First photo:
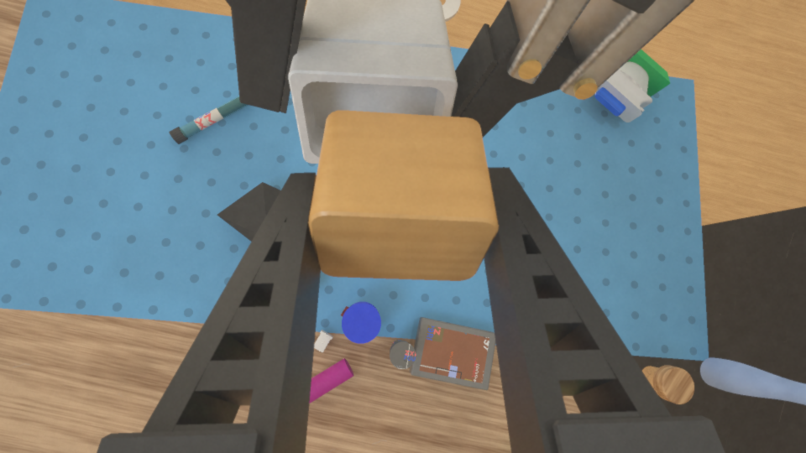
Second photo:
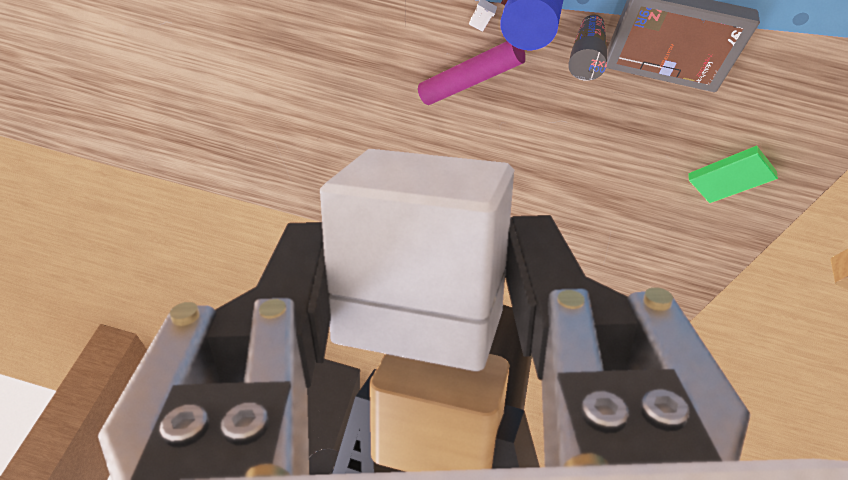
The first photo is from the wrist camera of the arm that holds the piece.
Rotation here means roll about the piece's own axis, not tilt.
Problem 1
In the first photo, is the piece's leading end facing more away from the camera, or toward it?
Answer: away
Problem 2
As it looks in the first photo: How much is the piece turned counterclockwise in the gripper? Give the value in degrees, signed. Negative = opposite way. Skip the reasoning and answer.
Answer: -5
